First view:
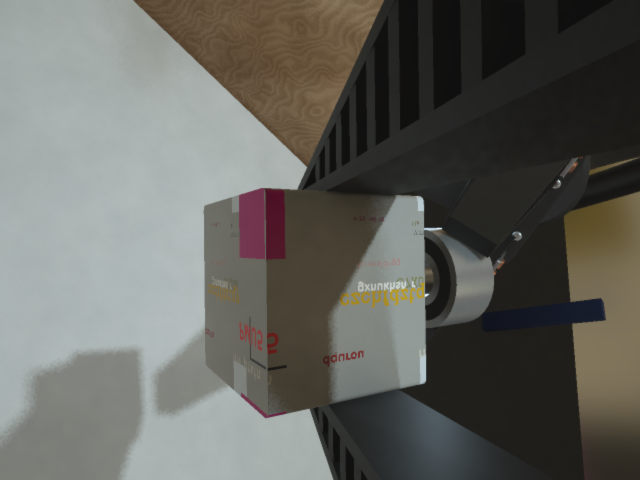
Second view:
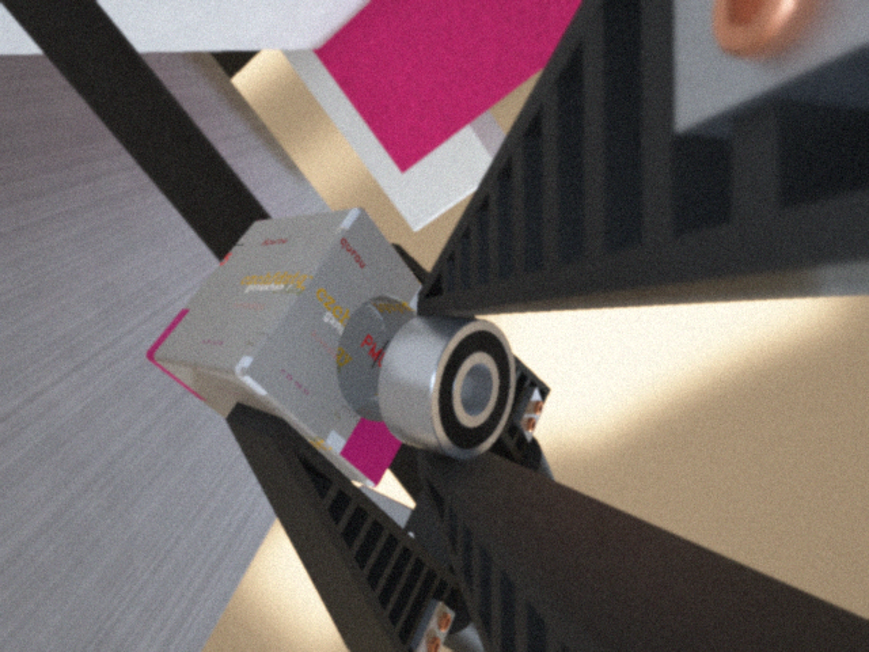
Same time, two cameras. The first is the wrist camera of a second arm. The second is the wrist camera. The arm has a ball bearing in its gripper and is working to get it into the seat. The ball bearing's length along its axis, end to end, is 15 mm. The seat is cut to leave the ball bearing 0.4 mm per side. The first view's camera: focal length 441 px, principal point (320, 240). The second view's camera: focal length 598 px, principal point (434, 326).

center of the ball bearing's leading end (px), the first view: (420, 278)
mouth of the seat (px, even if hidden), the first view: (380, 290)
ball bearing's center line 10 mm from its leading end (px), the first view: (444, 275)
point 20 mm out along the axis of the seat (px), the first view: (429, 286)
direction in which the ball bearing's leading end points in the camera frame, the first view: [-0.89, 0.04, -0.45]
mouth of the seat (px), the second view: (386, 358)
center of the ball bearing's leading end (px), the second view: (425, 379)
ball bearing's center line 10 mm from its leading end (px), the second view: (458, 386)
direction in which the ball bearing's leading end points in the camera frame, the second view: [-0.76, -0.09, 0.65]
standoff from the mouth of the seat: 14.1 mm
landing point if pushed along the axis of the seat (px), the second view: (384, 373)
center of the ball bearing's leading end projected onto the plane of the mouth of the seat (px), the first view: (385, 280)

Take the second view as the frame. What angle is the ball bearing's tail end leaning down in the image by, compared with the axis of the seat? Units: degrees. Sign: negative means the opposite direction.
3

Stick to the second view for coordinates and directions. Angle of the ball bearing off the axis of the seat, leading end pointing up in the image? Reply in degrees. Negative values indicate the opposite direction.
3

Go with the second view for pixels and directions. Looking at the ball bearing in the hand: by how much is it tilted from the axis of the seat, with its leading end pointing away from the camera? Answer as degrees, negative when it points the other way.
-1
